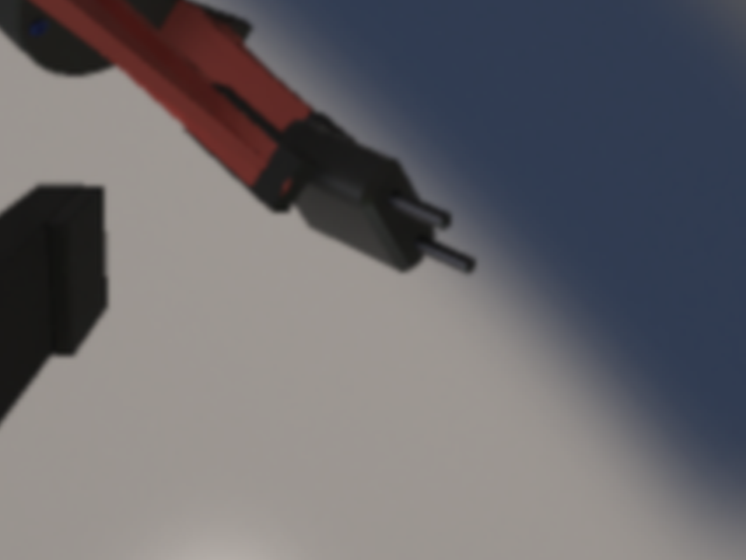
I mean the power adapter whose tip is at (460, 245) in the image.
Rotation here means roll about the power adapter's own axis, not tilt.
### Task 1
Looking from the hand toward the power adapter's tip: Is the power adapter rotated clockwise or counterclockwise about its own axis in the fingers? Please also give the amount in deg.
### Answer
Counterclockwise, 29.3 deg
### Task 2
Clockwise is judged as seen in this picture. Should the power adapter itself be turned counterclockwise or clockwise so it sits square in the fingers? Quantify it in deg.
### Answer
Counterclockwise, 29.3 deg
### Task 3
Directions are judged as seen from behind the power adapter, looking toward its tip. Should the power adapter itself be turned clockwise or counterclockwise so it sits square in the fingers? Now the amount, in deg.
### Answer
Clockwise, 29.3 deg
